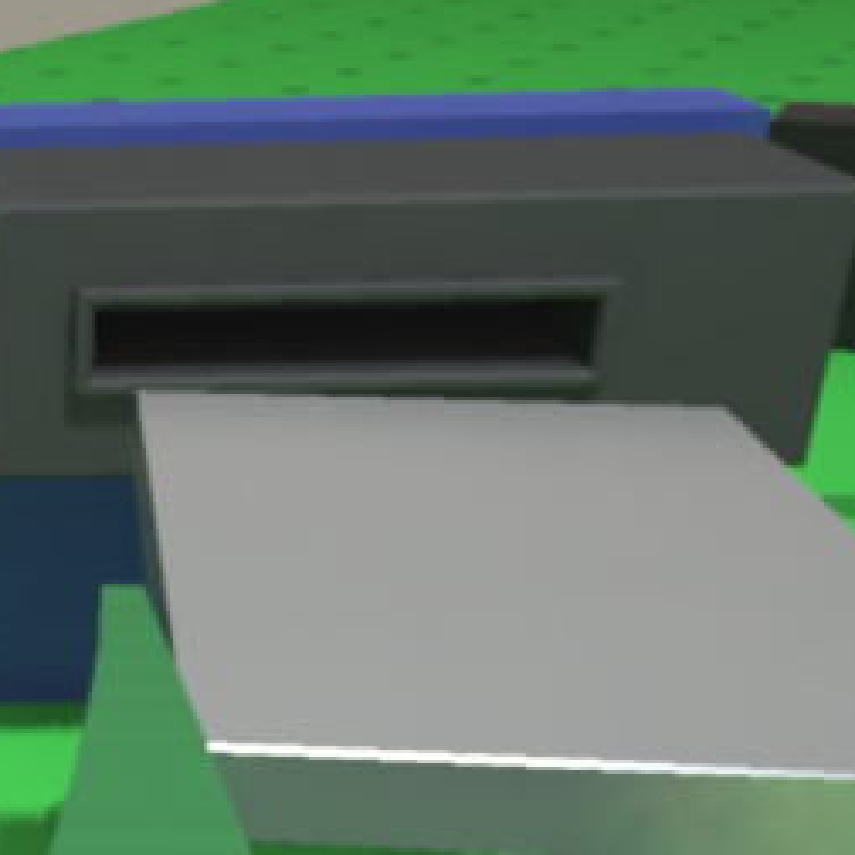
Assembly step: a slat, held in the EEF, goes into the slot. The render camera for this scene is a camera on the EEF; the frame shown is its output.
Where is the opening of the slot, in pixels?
[344, 340]

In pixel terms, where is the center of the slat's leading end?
[420, 432]

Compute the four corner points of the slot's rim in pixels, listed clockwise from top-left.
[95, 309], [603, 299], [591, 370], [92, 379]

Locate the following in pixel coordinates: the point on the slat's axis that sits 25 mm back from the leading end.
[480, 540]

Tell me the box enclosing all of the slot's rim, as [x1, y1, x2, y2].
[92, 299, 603, 379]

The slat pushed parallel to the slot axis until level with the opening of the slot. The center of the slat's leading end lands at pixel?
[348, 342]

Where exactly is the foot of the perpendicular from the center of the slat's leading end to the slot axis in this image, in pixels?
[416, 430]

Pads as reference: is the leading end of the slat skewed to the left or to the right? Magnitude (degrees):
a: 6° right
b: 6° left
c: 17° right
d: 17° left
a

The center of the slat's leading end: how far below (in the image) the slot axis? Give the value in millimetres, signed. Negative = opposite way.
0.2

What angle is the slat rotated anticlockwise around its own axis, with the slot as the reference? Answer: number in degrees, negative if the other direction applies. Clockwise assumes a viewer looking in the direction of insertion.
-1

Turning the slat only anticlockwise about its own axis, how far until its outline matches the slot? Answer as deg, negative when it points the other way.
1

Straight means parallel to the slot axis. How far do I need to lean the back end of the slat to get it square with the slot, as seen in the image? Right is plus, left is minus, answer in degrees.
4°

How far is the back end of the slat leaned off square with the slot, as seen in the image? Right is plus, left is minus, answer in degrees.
-4°
